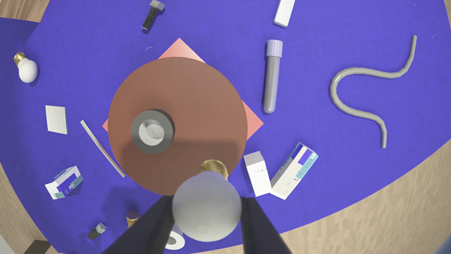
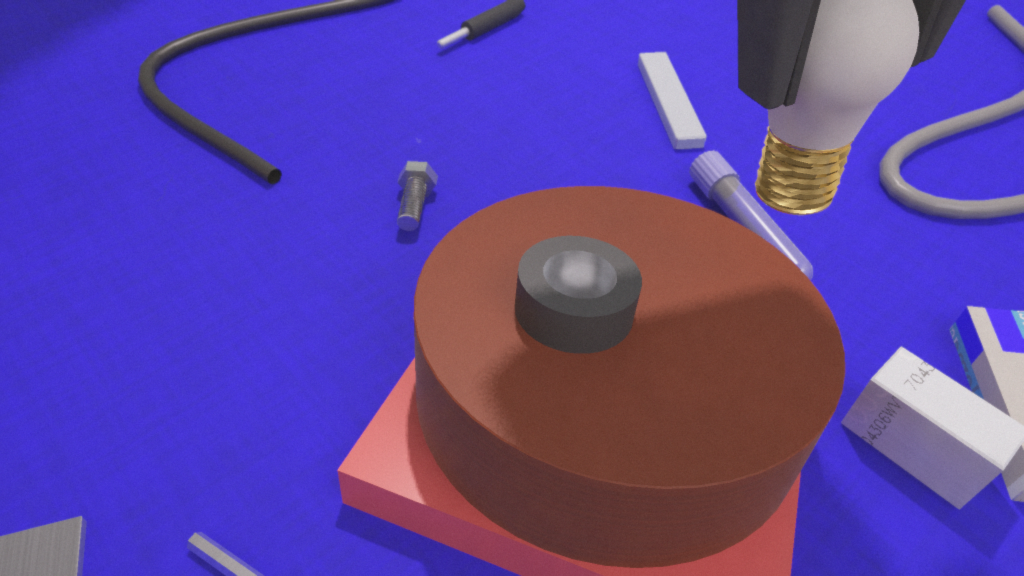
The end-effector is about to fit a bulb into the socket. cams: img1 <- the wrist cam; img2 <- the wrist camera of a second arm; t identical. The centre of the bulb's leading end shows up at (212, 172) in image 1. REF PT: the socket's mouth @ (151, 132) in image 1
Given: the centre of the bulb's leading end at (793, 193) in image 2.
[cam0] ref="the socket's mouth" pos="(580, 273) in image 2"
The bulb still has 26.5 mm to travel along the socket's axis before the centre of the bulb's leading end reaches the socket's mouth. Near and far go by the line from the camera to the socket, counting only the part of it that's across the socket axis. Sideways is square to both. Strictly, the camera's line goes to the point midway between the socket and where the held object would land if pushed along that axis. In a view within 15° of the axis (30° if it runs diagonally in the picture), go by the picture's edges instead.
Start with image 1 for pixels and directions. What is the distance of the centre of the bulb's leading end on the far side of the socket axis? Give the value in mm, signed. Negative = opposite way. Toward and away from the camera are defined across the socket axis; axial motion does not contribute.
1.3

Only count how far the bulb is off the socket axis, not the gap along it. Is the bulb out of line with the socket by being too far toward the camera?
No

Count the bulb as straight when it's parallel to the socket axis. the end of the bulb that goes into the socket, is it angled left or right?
right

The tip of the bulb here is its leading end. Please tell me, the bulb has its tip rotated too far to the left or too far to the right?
Too far to the right.

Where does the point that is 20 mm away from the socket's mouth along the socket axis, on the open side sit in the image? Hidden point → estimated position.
(142, 140)

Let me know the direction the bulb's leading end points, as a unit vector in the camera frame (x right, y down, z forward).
[0.00, -0.20, 0.98]

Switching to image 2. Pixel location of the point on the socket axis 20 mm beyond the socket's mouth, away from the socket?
(591, 205)

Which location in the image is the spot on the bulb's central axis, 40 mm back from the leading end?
(842, 16)

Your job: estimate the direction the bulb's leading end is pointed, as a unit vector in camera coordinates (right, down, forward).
[0.05, 0.71, 0.70]

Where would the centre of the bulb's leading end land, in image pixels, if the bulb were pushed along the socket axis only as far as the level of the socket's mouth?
(757, 283)

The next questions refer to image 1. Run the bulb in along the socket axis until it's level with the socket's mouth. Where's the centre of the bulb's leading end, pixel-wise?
(210, 156)
